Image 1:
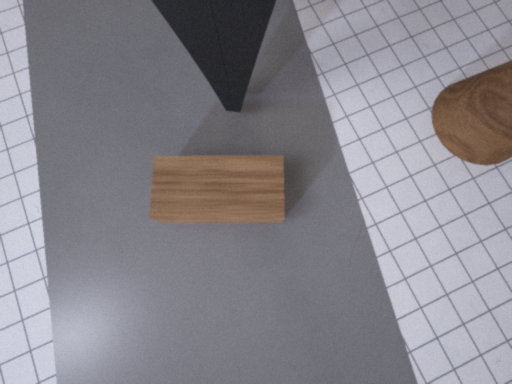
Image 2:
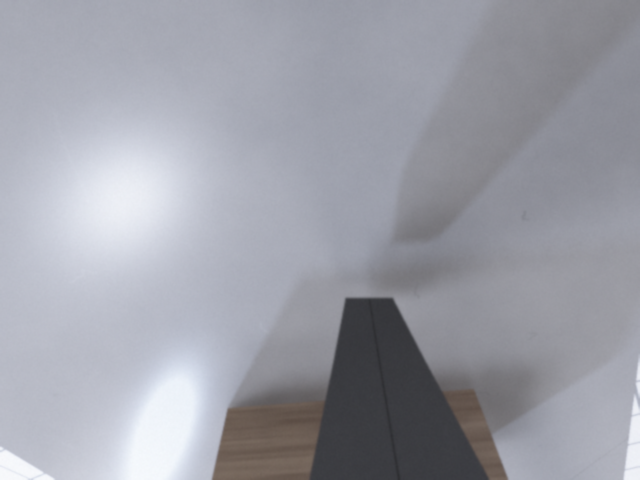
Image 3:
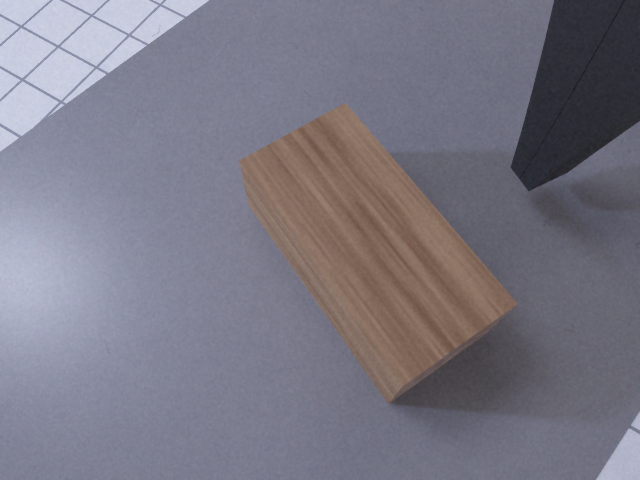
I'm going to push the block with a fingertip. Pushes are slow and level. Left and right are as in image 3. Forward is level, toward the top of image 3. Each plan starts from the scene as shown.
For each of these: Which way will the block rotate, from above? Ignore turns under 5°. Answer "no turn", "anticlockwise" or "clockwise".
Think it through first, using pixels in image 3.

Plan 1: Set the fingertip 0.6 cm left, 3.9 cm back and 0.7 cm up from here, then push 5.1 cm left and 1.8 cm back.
Center of mass: (366, 248)
Path: (546, 271) to (380, 327)
Looking along the push, its line passes 2.6 cm left of the center of mass.
Pushing on the left turns it clockwise.
Answer: clockwise

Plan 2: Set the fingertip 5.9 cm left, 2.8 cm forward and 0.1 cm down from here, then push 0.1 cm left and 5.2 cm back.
Center of mass: (366, 248)
Path: (362, 105) to (364, 233)
The line of the push goes through the center of mass.
The fingertip meets that side 55° from head-on, so it slides along it, and the force ends up right of the center of mass.
That turns it counterclockwise.
Answer: anticlockwise

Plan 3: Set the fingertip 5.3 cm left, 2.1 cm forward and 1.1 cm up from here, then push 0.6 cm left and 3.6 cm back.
Center of mass: (366, 248)
Path: (383, 103) to (370, 196)
Looking along the push, its line passes 0.1 cm right of the center of mass.
The fingertip meets that side 47° from head-on, so it slides along it, and the force ends up right of the center of mass.
That turns it counterclockwise.
Answer: anticlockwise
